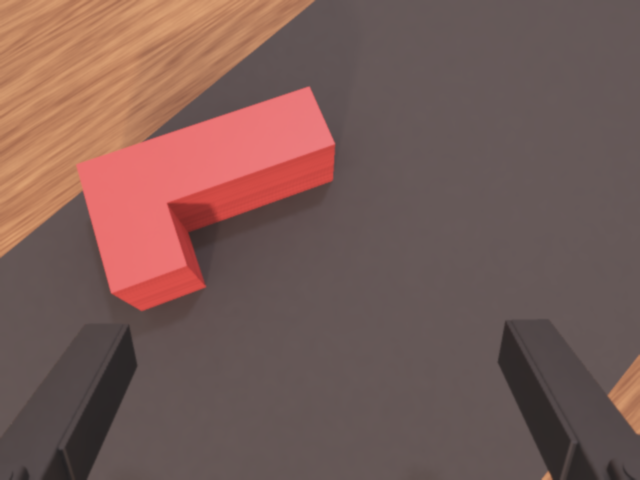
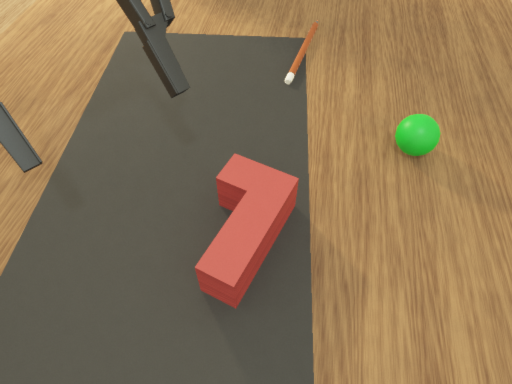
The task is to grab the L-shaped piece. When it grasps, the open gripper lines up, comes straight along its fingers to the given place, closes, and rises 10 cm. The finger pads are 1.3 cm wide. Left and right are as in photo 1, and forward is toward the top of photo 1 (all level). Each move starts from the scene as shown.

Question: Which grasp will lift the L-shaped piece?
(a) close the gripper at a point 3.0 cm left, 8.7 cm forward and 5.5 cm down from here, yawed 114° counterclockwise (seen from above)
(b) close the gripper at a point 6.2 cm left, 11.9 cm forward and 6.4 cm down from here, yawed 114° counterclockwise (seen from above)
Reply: (a)

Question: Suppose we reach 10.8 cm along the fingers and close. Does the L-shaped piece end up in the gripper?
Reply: No.

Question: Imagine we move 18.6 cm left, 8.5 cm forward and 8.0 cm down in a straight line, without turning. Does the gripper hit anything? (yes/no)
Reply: yes

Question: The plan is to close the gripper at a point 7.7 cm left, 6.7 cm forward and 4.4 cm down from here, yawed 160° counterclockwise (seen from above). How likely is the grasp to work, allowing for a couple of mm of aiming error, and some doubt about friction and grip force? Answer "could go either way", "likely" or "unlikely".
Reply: unlikely

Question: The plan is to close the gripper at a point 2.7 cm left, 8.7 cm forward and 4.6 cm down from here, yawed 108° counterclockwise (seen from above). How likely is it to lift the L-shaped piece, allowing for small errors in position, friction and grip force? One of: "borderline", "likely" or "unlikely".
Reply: unlikely

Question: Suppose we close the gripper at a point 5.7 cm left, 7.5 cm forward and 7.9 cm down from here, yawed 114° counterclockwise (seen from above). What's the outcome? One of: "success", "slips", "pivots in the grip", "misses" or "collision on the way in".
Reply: success

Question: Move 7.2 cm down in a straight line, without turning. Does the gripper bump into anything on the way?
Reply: No

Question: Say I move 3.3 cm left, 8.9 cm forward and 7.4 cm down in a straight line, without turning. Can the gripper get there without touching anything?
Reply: No
